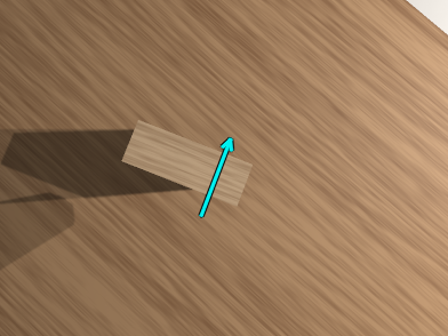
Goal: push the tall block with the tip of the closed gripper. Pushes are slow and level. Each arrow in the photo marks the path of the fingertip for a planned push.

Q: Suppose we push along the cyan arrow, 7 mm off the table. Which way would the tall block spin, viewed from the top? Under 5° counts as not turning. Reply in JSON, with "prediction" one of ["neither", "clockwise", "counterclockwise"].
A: {"prediction": "counterclockwise"}
